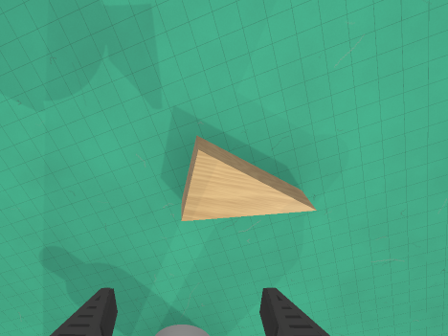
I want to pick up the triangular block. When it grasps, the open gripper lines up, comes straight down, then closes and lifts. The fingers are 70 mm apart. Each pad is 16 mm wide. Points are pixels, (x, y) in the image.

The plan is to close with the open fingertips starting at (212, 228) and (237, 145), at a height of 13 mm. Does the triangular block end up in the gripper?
Yes
